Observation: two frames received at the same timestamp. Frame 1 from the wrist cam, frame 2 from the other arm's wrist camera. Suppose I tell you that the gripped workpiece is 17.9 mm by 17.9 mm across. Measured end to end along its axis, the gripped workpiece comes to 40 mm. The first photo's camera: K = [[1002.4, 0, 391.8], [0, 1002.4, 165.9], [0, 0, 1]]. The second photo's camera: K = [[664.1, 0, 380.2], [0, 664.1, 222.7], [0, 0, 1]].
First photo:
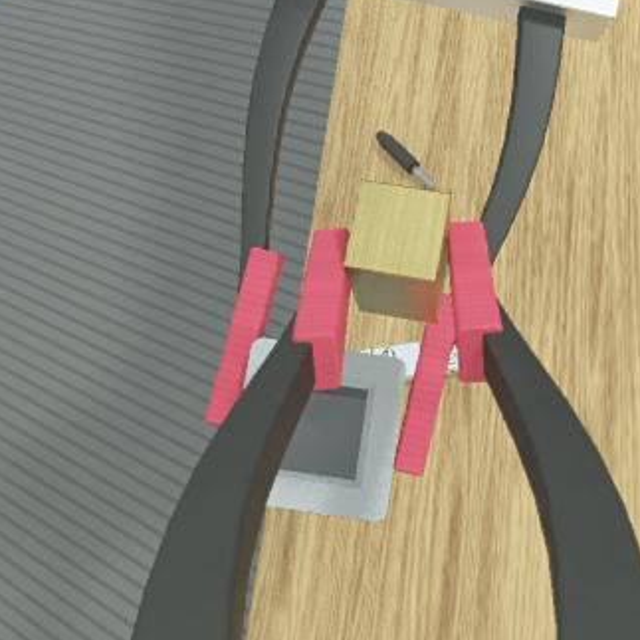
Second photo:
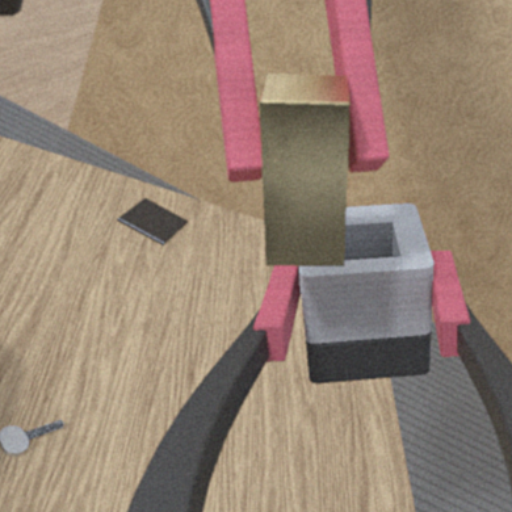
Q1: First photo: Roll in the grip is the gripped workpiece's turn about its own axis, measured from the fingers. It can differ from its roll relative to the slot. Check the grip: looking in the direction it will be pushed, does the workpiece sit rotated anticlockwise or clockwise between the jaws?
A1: It sits rotated clockwise between the jaws.

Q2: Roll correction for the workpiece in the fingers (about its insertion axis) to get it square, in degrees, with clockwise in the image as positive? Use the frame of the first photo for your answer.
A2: -12.6°

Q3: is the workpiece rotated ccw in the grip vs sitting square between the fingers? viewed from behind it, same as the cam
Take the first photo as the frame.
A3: no

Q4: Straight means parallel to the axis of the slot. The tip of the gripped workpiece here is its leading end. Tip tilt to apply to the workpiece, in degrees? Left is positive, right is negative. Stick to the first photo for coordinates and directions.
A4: +3.7°

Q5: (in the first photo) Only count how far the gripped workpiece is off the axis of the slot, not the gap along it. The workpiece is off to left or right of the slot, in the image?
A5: Right

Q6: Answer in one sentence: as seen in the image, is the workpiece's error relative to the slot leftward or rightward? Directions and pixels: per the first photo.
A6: Its error is rightward.

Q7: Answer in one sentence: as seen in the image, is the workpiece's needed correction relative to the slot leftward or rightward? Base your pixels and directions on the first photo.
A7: Its needed correction is leftward.

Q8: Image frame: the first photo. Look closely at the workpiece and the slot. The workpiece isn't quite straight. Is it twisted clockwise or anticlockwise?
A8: clockwise

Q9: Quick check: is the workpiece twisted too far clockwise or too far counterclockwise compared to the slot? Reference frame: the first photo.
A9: clockwise

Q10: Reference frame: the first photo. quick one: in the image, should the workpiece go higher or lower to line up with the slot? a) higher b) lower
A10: b

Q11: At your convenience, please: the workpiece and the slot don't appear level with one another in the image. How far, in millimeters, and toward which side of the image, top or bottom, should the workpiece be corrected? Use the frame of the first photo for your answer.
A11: Toward the bottom, 31.0 mm
